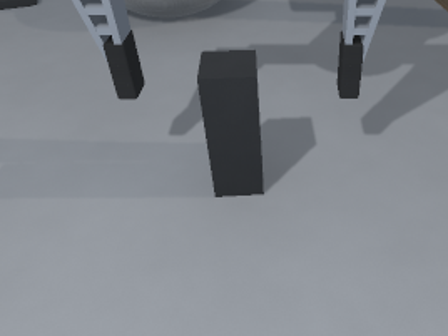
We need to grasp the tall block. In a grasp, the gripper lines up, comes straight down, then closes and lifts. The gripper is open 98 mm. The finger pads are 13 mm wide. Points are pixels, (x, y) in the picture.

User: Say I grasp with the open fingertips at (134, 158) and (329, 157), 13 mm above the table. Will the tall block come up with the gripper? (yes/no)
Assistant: yes
